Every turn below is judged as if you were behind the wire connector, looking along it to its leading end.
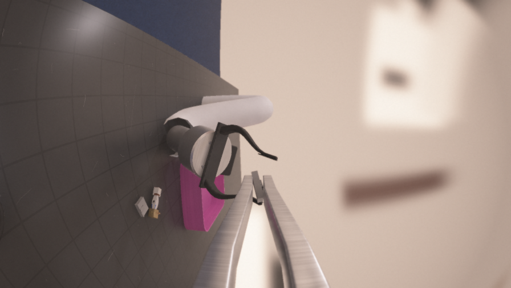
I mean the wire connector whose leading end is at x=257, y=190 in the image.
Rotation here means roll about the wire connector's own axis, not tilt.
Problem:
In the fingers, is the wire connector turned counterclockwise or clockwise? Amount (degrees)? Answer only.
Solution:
counterclockwise, 13°
